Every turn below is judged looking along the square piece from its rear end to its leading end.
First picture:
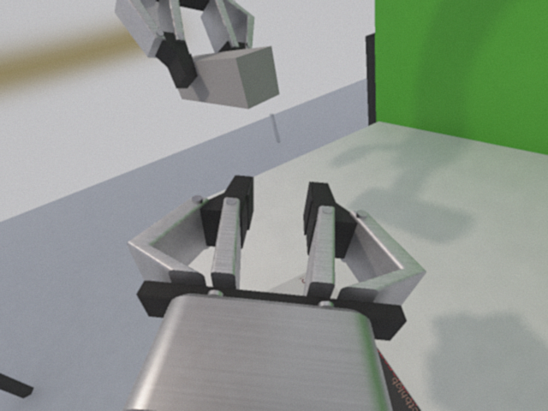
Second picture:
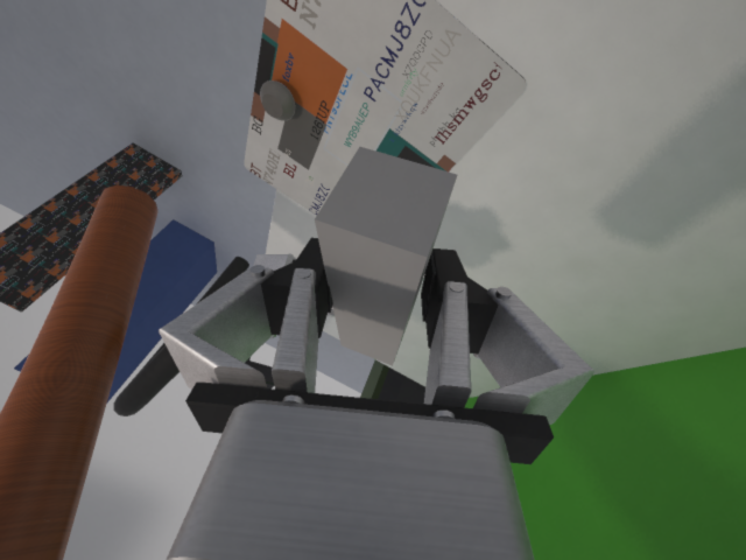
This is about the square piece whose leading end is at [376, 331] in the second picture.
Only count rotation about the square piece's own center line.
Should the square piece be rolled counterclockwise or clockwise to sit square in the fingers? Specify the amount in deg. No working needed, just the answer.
counterclockwise, 16 deg
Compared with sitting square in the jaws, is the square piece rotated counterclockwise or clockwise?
clockwise
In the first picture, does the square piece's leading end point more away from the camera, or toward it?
toward
